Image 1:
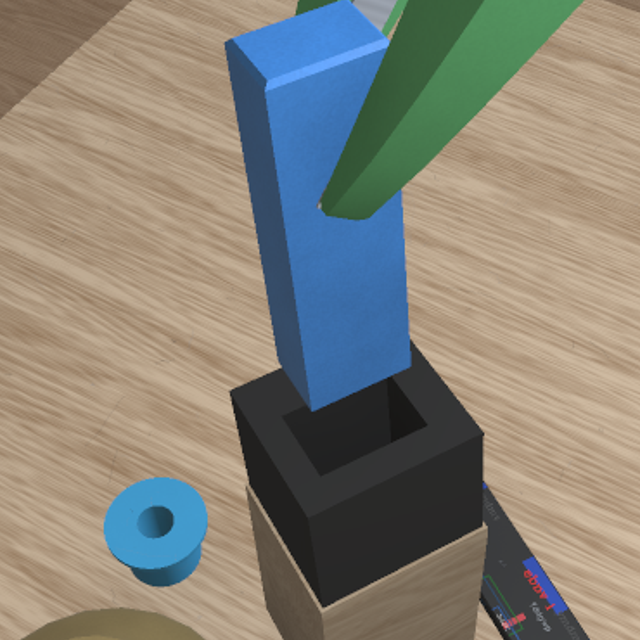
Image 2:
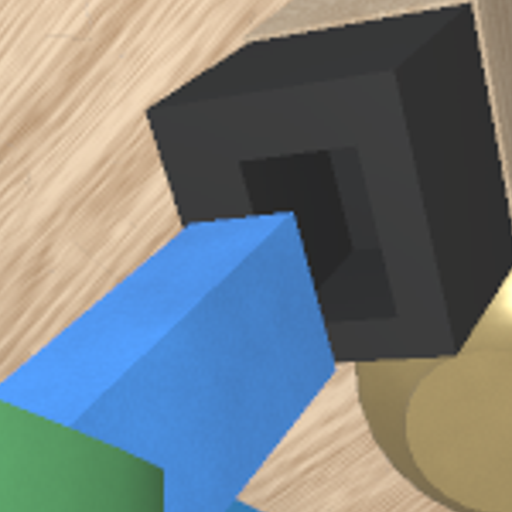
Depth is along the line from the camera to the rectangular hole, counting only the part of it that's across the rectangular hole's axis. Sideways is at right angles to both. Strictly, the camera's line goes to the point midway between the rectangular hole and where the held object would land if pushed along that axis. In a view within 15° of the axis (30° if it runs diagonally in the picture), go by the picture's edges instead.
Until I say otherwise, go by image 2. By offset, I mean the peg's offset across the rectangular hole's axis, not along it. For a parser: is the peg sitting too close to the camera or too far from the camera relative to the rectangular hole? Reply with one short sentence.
It is too far from the camera.
